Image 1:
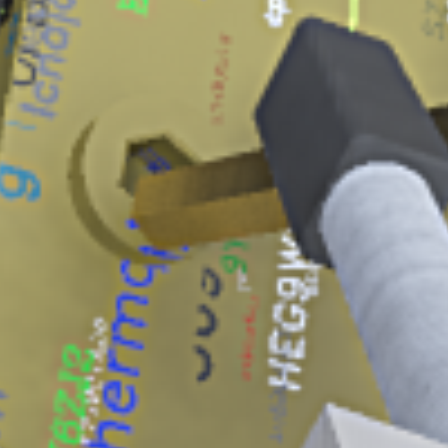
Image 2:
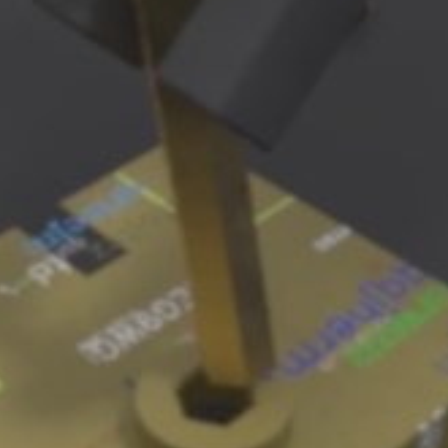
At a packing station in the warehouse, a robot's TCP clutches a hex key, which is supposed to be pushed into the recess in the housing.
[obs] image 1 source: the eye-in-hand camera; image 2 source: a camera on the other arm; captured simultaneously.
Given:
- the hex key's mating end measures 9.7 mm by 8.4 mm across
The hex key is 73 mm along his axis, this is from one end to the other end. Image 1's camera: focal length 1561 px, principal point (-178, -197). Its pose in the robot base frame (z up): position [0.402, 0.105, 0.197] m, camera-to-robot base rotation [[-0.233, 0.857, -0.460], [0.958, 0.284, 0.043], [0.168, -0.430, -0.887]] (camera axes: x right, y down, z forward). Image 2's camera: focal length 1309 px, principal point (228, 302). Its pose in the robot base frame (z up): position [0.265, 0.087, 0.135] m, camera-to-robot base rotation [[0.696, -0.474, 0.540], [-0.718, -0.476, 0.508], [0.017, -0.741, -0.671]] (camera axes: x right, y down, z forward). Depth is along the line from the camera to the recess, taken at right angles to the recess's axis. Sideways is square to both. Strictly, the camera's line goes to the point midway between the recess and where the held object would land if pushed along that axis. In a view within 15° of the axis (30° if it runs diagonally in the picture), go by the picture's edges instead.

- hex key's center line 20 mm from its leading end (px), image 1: (268, 190)
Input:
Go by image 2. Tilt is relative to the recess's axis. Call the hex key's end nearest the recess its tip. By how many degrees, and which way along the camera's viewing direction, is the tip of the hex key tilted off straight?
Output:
10° toward the camera
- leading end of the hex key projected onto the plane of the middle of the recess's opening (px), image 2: (239, 374)
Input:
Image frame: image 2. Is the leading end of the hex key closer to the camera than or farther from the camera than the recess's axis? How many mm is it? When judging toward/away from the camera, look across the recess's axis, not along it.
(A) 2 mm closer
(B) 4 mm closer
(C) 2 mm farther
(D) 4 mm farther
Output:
D
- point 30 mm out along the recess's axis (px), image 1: (267, 109)
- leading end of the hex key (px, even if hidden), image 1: (161, 211)
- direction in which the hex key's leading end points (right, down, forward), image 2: [0.14, 0.84, 0.53]
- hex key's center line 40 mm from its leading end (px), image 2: (189, 68)
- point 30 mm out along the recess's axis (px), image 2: (217, 200)
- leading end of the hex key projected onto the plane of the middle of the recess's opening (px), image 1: (158, 213)
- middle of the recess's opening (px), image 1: (161, 174)
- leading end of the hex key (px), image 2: (240, 368)
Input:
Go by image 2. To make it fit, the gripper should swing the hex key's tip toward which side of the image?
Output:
Left
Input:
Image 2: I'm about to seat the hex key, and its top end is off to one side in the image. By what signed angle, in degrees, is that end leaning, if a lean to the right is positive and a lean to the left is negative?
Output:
-9°
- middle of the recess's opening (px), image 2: (214, 394)
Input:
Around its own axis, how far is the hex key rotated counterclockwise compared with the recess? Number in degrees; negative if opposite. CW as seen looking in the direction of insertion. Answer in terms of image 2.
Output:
-3
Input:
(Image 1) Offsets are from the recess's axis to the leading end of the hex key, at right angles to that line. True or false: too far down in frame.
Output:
True
